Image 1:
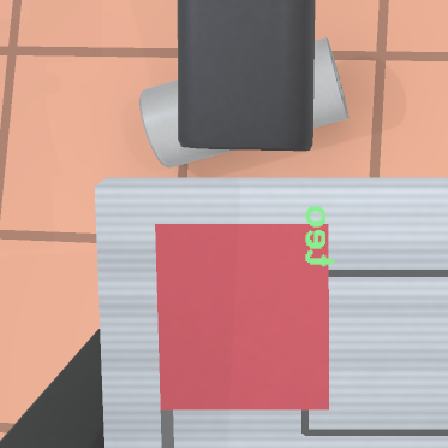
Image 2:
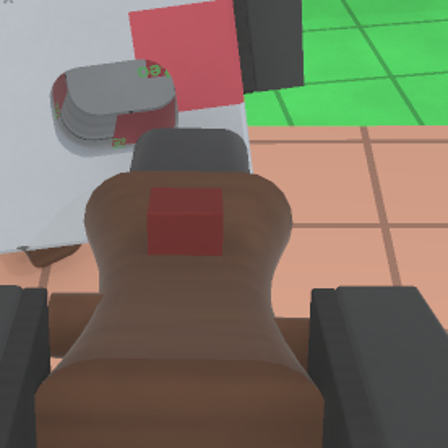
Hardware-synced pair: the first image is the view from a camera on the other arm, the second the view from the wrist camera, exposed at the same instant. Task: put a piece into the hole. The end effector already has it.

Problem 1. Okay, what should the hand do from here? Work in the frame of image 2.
Turn the piece 8 deg anticlockwise, as seen from its tail end. Move the piece 9.7 mm to the left and 5.4 mm nearer to the camera. Then guide it straight in.
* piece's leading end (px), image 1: (246,148)
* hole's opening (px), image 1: (321,177)
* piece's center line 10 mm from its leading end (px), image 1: (247,52)
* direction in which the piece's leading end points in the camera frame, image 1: [-0.02, 0.99, 0.13]
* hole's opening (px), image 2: (114,108)
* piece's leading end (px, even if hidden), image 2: (190,165)
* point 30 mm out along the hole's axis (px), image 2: (97,194)
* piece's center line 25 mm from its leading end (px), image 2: (187,245)
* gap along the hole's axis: 3.0 mm
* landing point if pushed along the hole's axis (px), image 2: (190,157)
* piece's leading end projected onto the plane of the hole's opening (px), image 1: (247,177)
